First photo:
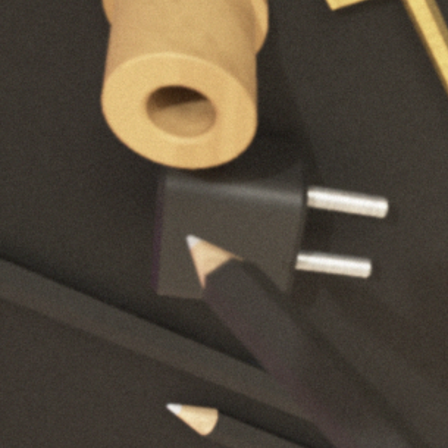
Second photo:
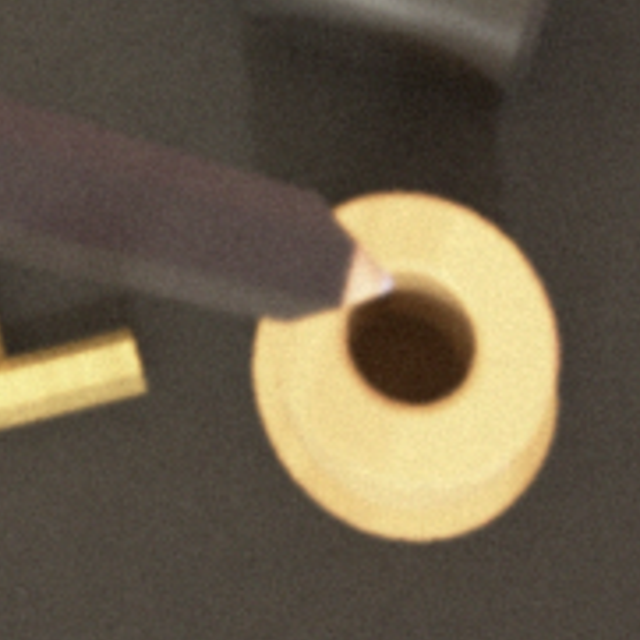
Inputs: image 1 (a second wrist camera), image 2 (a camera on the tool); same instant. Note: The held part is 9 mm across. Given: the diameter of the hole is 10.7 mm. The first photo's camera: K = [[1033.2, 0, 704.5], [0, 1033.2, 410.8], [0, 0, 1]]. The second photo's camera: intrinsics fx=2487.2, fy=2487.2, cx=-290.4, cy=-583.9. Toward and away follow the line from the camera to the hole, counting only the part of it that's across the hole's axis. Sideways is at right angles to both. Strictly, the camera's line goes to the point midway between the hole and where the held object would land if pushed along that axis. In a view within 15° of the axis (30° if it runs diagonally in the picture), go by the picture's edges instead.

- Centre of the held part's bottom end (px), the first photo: [190, 238]
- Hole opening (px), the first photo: [181, 114]
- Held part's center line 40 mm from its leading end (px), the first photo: [337, 397]
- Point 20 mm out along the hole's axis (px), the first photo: [176, 194]
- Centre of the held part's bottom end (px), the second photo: [387, 282]
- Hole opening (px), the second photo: [410, 336]
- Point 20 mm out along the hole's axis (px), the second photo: [416, 304]
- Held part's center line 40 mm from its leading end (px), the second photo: [64, 194]
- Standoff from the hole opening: 30.0 mm
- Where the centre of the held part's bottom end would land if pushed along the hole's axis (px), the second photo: [382, 333]
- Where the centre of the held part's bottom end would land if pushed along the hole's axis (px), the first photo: [196, 114]

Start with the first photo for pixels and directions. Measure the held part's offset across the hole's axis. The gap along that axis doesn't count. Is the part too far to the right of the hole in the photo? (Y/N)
Y

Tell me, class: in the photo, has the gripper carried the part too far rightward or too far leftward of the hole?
It has carried it too far rightward.

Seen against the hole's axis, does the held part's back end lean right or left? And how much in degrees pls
Right, 28 degrees
